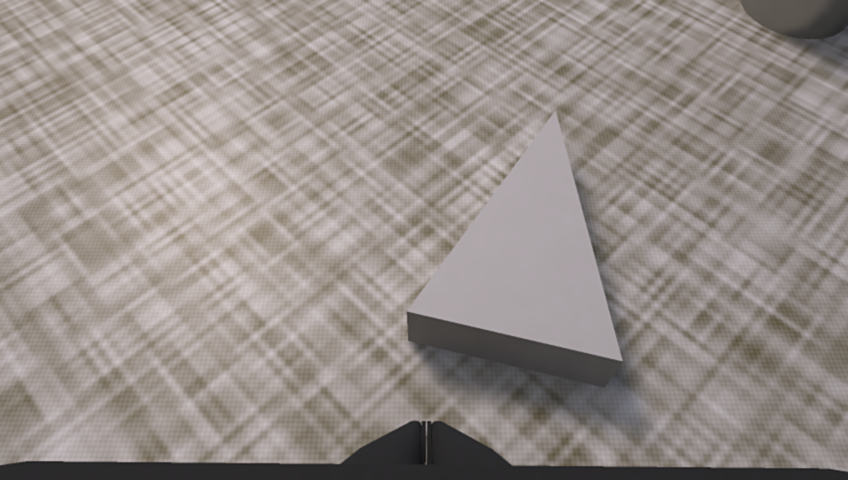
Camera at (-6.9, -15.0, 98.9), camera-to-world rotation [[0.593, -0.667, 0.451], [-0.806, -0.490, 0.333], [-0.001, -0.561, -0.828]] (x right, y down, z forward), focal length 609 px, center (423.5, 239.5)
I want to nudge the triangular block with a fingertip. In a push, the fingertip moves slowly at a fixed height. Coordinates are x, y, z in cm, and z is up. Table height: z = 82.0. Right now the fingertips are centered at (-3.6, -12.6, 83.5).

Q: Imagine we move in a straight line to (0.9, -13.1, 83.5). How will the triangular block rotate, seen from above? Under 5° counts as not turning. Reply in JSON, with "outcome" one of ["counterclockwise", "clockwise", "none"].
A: {"outcome": "counterclockwise"}

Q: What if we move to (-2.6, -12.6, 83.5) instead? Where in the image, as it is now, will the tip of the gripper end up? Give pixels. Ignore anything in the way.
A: (449, 420)

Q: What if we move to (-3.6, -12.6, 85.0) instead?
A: (426, 433)
